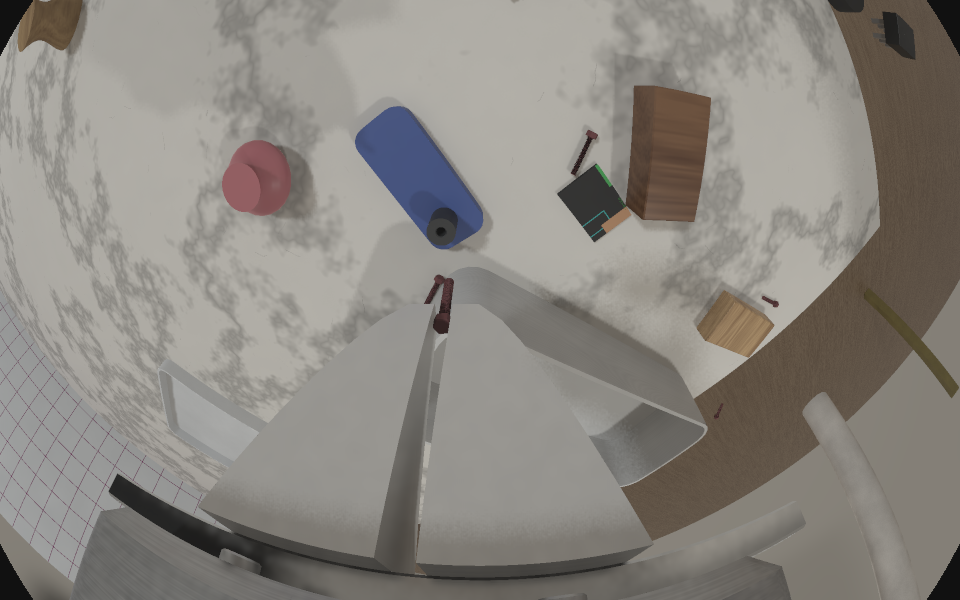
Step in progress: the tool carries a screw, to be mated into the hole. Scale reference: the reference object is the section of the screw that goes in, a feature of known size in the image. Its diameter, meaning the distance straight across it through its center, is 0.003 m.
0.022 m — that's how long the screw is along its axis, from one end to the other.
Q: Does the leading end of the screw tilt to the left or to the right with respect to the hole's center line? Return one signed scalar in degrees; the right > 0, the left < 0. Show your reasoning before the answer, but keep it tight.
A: Leading end at (449, 281)
20 mm back along its center line: (443, 322)
If it were straight, that would be at (443, 322)
The difference has a component of 0.0 px to the left
At about 3.96 px/mm, that's 0.0 / 3.96 = 0.0 mm
Its tail end leans asin(0.0 / 20) = 0° that way
=> 0
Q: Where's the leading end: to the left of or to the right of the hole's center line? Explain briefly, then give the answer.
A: Leading end at (449, 281), hole at (440, 232)
Gap along the axis ≈ 41.2 mm
Pushed straight in, it lands at (457, 230)
Its miss has a component of 15.5 px to the right
Scale that way ≈ 2.43 px/mm
Offset = 15.5 / 2.43 = 6.4 mm
=> right
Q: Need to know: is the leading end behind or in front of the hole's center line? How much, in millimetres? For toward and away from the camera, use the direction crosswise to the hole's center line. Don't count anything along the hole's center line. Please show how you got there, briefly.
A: Leading end at (449, 281), hole at (440, 232)
Gap along the axis ≈ 41.2 mm
Pushed straight in, it lands at (457, 230)
Its miss has a component of 5.6 px toward the viewer
Scale that way ≈ 2.24 px/mm
Offset = 5.6 / 2.24 = 2.5 mm
=> in front, 2.5 mm
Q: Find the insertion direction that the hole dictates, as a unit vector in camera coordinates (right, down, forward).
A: [0.00, -0.56, 0.83]
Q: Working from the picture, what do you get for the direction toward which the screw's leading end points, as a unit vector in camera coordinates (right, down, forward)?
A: [0.00, -0.56, 0.83]
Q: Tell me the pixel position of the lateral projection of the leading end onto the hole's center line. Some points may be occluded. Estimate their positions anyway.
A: (427, 284)
